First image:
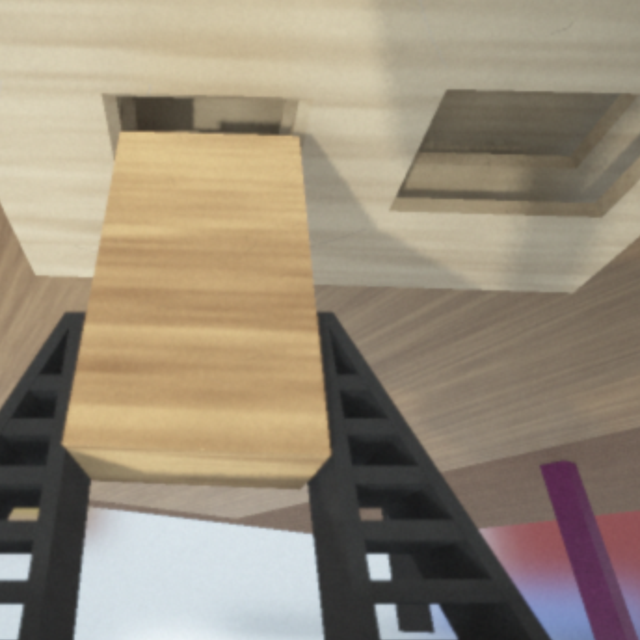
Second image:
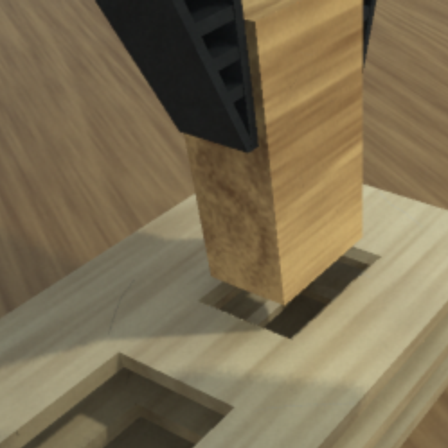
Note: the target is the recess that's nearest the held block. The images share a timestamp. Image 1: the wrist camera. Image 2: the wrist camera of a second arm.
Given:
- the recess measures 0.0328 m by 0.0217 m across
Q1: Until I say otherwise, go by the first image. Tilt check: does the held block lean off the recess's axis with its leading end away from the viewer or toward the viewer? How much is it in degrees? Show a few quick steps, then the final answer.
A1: If it were straight, the held block would be seen about 44° from end-on
It's seen about 44° from end-on
Its tail end leans 44 - 44 = 0°
=> 0°
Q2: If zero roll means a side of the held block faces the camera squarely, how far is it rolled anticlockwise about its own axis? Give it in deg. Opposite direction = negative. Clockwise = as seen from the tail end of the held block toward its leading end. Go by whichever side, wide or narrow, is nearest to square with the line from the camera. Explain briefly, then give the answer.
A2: Across its leading end, its midline runs from (127, 173) to (290, 178)
Square to the camera, that would run from (126, 172) to (289, 179)
So it's rolled about 1° anticlockwise
=> 1
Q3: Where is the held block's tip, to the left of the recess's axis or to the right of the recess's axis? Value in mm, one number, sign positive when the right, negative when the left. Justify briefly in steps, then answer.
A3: Leading end at (208, 175), recess at (206, 152)
Gap along the axis ≈ 6.2 mm
Pushed straight in, it lands at (209, 152)
Its miss has a component of 3.2 px to the right
Scale that way ≈ 5.14 px/mm
Offset = 3.2 / 5.14 = 0.6 mm
=> 0.6
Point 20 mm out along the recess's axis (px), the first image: (202, 232)
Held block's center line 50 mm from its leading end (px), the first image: (197, 443)
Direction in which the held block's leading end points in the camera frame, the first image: [0.04, -0.84, 0.54]
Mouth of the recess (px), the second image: (293, 277)
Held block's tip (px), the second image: (289, 256)
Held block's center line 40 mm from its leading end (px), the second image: (272, 68)
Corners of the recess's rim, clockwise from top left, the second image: (210, 299), (296, 231), (370, 257), (289, 332)
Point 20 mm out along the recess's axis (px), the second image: (286, 198)
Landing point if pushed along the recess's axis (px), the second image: (291, 279)
